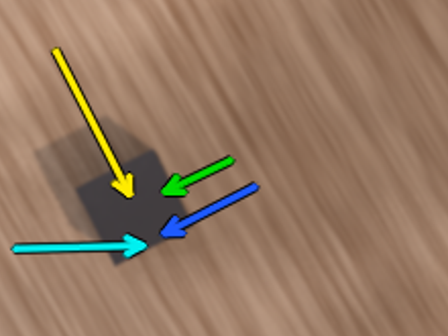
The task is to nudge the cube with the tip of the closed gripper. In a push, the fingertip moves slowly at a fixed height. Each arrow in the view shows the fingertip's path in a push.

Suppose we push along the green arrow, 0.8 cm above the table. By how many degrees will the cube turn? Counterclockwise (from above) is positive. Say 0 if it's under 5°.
0
